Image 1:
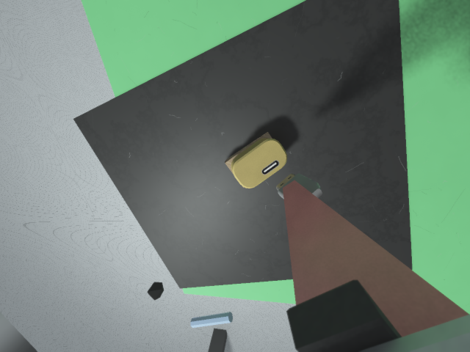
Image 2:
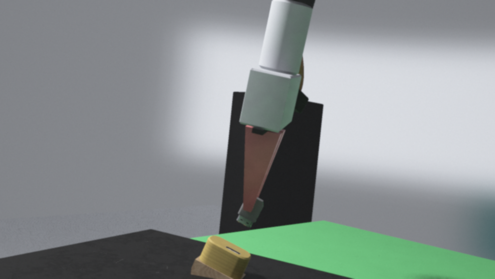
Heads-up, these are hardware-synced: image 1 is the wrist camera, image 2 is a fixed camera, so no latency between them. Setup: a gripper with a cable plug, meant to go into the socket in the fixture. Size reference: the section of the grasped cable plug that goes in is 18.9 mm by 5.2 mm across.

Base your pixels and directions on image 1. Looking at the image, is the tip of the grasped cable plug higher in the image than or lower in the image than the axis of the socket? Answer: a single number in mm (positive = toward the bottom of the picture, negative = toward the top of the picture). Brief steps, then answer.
Tip at (285, 181), socket at (270, 167)
Gap along the axis ≈ 37.1 mm
Pushed straight in, it lands at (273, 172)
Its miss has a component of 5.2 px toward the bottom of the picture
Scale that way ≈ 0.96 px/mm
Offset = 5.2 / 0.96 = 5.4 mm
Answer: 5.4

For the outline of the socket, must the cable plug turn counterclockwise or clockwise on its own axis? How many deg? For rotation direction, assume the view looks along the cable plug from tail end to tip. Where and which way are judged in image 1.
4° clockwise

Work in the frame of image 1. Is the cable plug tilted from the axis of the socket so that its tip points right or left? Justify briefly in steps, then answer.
Tip at (285, 181)
10 mm back along its center line: (291, 185)
If it were straight, that would be at (289, 185)
The difference has a component of 1.7 px right
At about 1.24 px/mm, that's 1.7 / 1.24 = 1.4 mm
Its tail end leans asin(1.4 / 10) = 8° that way, so its tip points left
Answer: Left
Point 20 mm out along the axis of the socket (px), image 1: (276, 171)
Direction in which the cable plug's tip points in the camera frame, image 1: [-0.21, -0.28, 0.94]
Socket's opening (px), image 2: (233, 250)
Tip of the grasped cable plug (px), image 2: (243, 223)
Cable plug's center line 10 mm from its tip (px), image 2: (247, 216)
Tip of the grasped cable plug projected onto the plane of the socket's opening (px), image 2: (231, 251)
